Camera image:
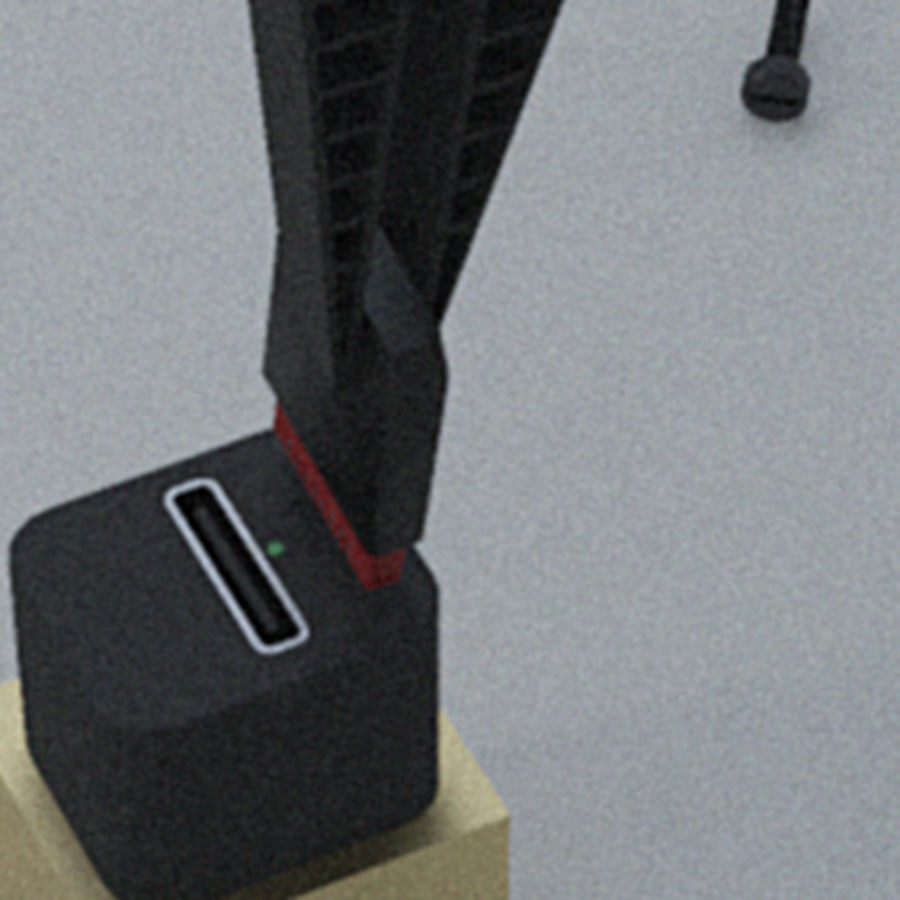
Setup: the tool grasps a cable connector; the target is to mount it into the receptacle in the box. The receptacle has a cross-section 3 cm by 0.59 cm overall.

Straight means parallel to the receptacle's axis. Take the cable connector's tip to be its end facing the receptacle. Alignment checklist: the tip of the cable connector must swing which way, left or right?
right

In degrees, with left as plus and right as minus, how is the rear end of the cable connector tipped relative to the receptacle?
-5°

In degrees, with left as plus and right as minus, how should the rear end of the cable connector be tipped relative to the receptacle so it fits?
+5°

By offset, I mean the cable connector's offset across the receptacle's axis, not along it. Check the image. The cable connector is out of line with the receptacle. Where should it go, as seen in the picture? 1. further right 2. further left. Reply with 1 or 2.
2

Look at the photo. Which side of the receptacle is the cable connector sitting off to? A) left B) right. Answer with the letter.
B

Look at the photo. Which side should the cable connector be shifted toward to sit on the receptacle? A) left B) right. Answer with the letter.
A

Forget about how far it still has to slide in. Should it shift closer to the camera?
Yes

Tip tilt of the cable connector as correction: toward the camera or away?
As correction, the tip should be tilted 8° toward the camera.

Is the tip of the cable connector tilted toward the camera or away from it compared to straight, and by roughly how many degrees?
Away from the camera, 8°

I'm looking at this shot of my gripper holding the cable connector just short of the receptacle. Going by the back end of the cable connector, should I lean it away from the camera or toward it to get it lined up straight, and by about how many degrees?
Away from the camera, 8°
